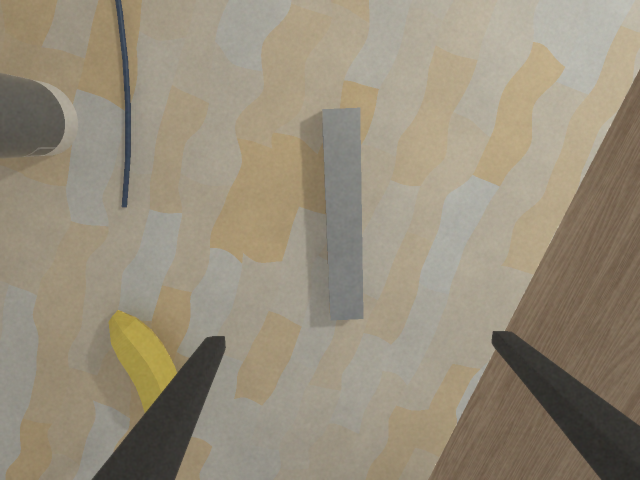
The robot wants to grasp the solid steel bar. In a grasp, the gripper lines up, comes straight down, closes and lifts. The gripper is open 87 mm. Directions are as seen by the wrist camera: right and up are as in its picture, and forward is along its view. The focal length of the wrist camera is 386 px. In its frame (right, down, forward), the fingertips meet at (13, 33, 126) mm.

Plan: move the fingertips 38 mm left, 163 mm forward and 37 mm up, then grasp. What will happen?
A finger hits the solid steel bar on the way in.

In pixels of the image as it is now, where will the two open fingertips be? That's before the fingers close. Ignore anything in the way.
(228, 234) and (344, 233)

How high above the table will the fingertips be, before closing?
5 mm
